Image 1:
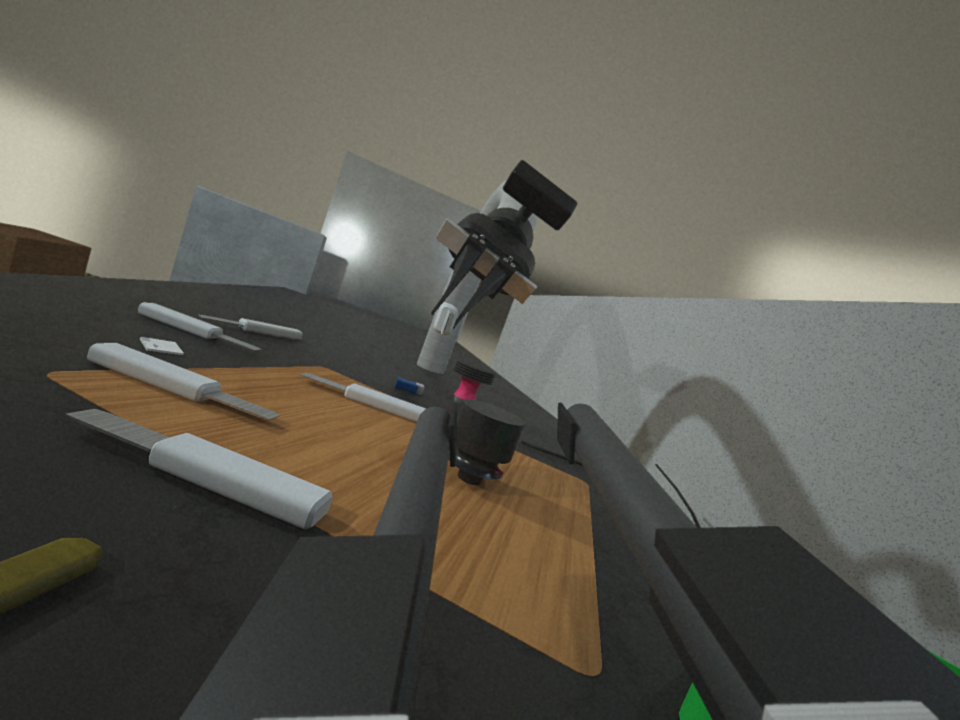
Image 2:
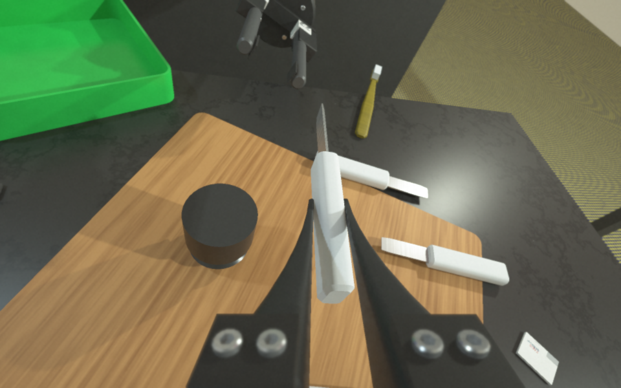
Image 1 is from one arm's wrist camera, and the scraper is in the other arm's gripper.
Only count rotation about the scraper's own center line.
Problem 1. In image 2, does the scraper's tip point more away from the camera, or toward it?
Away

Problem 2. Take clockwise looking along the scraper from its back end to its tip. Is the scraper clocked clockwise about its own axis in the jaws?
Yes

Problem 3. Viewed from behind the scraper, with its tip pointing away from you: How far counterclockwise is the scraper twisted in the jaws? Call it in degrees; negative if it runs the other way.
-16

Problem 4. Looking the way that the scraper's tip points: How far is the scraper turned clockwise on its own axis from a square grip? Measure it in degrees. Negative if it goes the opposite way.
+16

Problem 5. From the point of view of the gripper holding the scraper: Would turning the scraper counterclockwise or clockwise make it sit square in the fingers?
Counterclockwise
